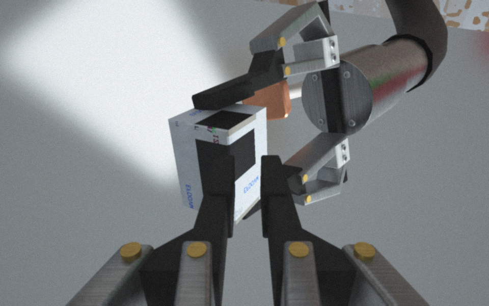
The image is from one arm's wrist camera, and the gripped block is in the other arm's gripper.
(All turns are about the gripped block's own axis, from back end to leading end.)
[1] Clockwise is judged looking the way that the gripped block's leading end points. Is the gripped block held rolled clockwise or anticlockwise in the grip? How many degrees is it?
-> 11° anticlockwise
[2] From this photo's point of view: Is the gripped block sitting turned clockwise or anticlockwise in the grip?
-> Clockwise
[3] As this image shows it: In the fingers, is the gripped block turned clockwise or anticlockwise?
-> Clockwise
